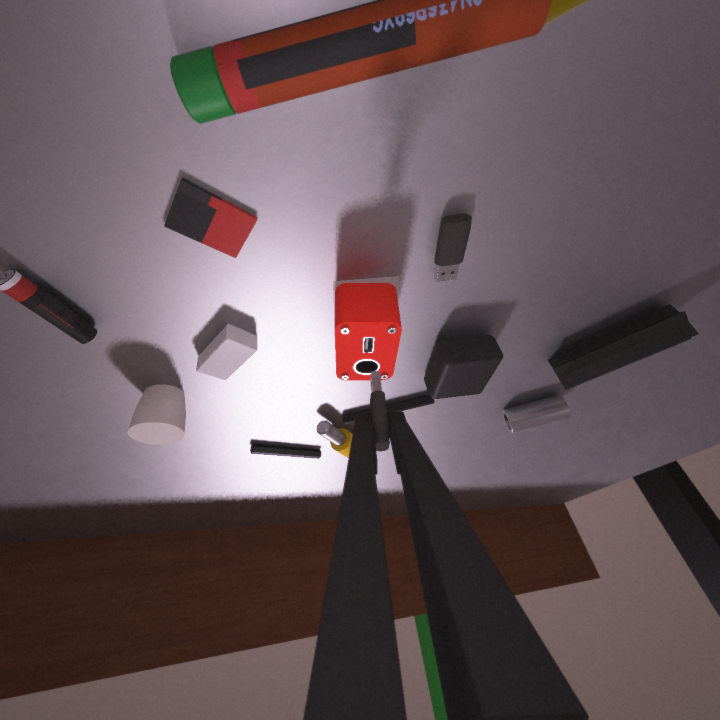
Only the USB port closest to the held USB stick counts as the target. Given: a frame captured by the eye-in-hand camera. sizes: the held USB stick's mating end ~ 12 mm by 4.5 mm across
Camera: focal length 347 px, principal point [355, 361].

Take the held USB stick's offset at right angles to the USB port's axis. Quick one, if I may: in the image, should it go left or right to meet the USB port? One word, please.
left
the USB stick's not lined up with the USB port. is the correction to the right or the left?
to the left
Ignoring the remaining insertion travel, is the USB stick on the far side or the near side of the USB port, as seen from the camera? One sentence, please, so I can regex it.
It is on the far side.
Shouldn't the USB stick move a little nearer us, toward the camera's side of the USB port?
Yes
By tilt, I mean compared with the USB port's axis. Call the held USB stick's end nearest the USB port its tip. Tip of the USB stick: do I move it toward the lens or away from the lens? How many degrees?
Away from the lens, 4°
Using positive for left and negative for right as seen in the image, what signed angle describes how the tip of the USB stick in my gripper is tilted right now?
2°
